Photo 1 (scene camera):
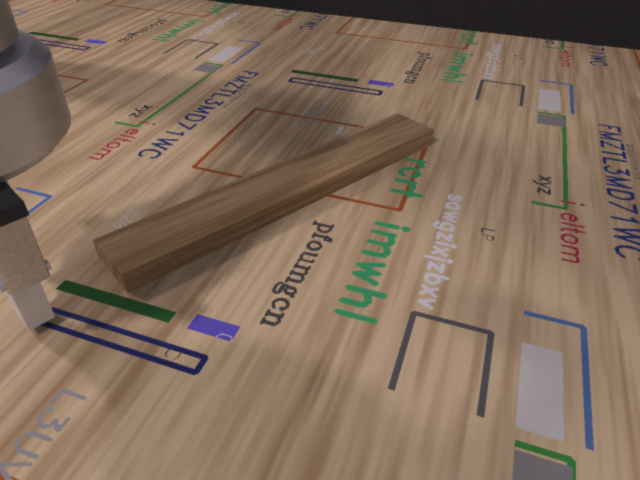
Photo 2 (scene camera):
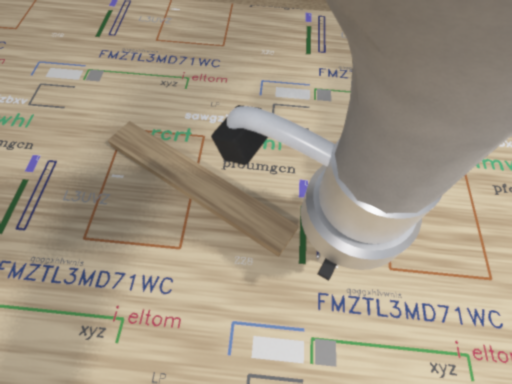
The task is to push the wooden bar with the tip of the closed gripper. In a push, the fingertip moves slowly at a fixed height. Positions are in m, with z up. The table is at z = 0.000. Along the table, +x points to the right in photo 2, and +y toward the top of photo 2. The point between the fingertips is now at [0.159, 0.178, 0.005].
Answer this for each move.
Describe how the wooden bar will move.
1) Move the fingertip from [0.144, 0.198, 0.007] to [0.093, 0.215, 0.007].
It slides along with almost no turn.
